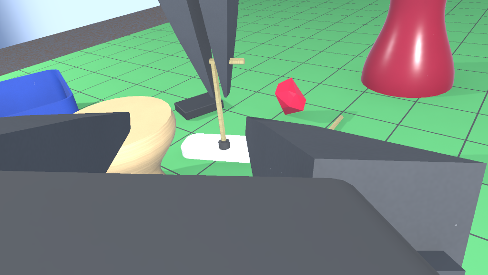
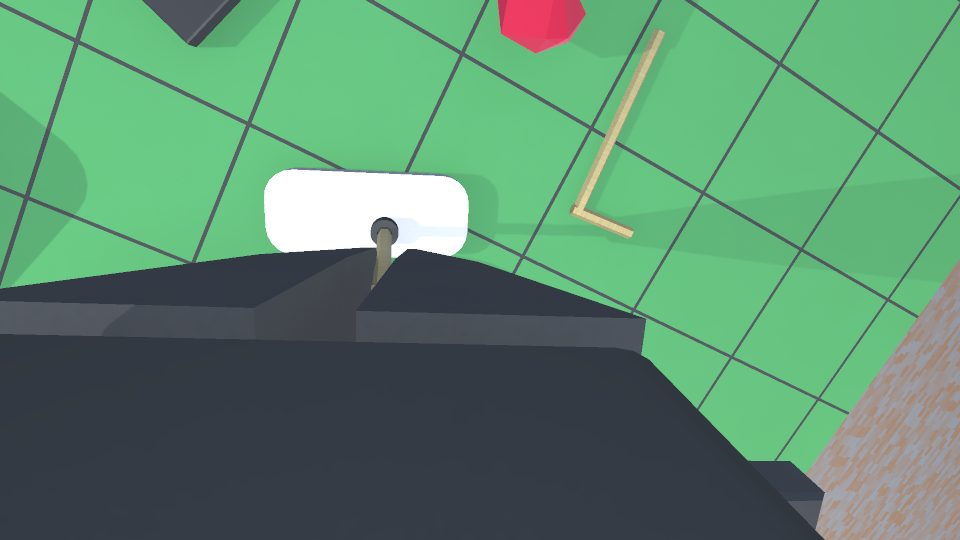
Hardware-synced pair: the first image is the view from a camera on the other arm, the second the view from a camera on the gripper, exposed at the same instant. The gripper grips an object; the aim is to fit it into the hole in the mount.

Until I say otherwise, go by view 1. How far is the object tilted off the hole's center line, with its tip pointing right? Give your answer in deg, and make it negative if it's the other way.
0
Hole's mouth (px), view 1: (223, 141)
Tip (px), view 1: (223, 140)
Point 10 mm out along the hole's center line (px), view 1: (222, 131)
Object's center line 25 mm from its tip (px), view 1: (220, 114)
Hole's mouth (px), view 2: (384, 233)
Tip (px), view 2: (384, 234)
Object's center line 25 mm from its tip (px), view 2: (383, 250)
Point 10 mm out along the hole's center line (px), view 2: (384, 239)
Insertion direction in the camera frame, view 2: [-0.15, -0.29, 0.94]
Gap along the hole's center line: 0.1 cm
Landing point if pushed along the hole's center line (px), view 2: (384, 233)
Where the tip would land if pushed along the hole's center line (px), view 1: (223, 141)

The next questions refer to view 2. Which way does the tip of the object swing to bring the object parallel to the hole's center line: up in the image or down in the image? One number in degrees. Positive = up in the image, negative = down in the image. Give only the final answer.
1

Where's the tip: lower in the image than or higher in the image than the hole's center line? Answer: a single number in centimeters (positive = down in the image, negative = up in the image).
0.0

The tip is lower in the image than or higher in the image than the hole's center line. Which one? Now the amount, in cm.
0.0 cm
